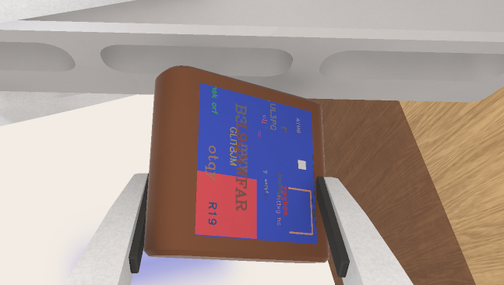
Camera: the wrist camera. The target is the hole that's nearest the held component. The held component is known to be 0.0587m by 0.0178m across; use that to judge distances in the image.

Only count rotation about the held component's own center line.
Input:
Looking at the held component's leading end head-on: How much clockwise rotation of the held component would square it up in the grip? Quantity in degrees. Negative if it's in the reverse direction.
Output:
30

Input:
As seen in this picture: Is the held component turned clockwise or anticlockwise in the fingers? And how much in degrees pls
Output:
Clockwise, 30 deg

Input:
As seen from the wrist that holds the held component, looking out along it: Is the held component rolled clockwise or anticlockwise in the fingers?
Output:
Clockwise

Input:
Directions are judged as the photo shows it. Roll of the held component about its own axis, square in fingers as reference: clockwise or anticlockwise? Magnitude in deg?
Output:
Clockwise, 30 deg
